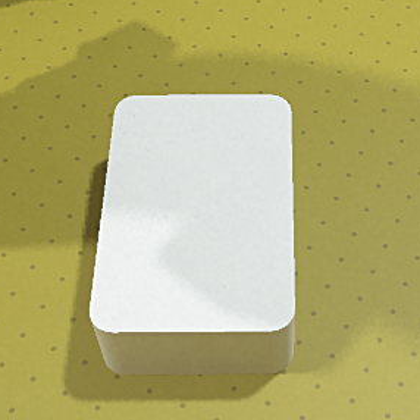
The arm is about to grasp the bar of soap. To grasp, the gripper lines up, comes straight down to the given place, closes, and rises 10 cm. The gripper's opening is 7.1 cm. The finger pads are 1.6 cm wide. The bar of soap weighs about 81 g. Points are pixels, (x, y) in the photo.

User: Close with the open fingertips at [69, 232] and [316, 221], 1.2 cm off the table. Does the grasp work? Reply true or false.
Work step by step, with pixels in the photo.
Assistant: Way in: clear.
The fingers overlap it by 1.2 cm from their tips.
Width at the pads: 5.3 cm
Once gripped, the pads press on it head-on.
Weight: about 81 g
Center of mass: [201, 227], 0.0 cm horizontally from the middle of where it's gripped
The pads can hold that.
Answer: true
